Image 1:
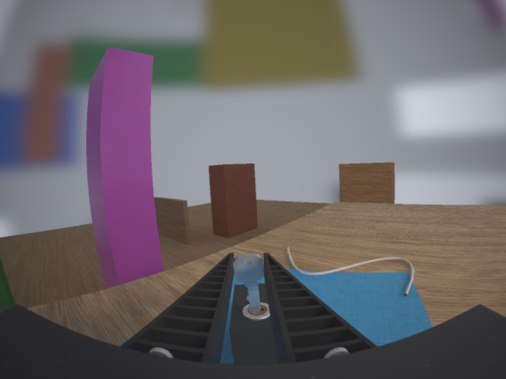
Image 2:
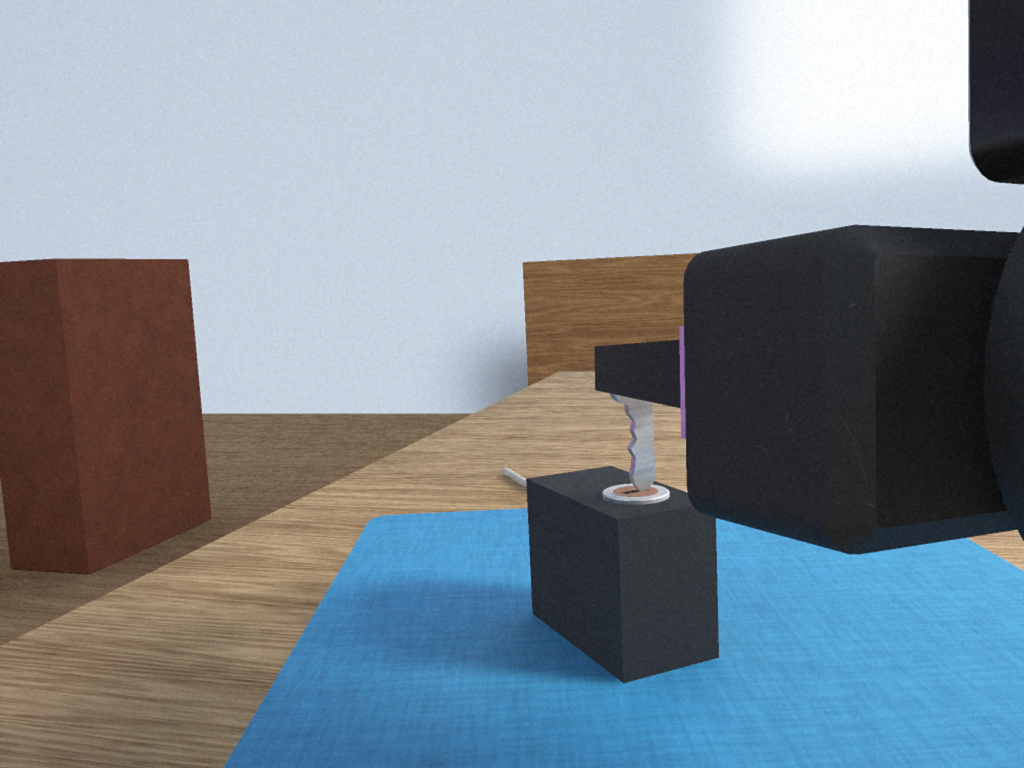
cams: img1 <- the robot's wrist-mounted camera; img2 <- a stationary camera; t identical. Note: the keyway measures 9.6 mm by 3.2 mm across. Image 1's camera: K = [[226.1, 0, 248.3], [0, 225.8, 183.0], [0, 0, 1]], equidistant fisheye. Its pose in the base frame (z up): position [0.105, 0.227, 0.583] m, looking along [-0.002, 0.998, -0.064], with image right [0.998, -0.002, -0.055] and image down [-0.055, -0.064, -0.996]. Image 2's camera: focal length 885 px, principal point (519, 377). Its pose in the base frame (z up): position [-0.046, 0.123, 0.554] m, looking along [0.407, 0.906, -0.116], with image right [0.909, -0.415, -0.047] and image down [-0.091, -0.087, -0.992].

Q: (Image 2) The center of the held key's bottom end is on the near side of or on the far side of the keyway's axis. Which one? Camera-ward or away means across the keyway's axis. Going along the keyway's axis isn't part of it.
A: near side
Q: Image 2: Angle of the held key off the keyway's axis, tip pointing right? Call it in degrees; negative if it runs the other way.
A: 1
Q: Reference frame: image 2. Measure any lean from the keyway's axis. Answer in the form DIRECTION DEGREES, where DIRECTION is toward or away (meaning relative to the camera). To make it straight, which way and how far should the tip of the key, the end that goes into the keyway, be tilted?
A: toward 5
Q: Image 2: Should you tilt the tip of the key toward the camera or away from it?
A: toward
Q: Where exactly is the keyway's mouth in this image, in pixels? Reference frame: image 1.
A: (257, 309)
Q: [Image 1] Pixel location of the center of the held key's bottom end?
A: (255, 313)
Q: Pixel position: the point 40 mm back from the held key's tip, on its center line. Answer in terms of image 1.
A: (248, 265)
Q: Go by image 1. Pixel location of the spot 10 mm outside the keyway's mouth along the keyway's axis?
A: (256, 299)
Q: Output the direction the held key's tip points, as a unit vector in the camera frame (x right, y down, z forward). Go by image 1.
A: [0.11, 0.98, 0.13]
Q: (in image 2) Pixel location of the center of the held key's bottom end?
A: (641, 489)
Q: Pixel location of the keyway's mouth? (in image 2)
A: (635, 491)
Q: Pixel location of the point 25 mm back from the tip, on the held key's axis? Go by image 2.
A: (638, 415)
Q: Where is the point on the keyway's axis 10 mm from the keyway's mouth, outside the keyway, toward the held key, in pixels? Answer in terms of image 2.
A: (634, 461)
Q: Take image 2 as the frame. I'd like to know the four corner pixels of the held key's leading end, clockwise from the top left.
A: (636, 489), (643, 487), (647, 490), (640, 491)
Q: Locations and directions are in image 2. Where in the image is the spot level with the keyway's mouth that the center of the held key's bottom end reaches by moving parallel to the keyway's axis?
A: (642, 496)
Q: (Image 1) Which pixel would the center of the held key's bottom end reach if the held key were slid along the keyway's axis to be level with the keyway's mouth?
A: (255, 315)
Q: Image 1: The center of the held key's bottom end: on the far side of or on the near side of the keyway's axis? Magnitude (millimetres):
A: near side, 7 mm
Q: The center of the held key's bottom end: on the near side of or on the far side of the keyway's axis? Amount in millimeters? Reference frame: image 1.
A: near side, 7 mm
